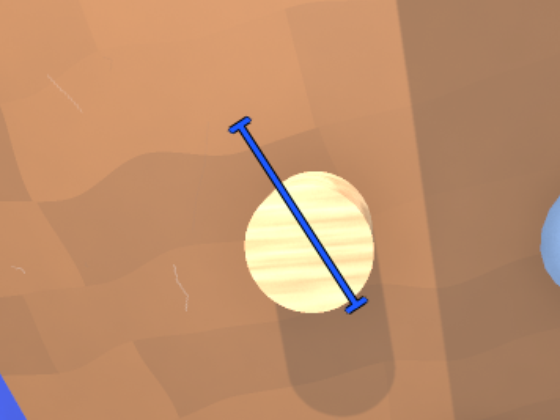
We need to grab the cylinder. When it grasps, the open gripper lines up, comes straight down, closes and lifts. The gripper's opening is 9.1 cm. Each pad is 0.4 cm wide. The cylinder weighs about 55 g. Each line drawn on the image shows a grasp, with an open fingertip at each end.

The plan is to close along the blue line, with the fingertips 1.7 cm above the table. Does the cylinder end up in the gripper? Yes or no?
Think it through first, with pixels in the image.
Open fingertips: (239, 125) and (356, 305)
Way in: clear.
The fingers overlap it by 2.6 cm from their tips.
Width at the pads: 5.1 cm
Once gripped, the pads press on it head-on.
Weight: about 55 g
Center of mass: (313, 239), 0.1 cm horizontally from the middle of where it's gripped
The pads can hold that.
Answer: Yes
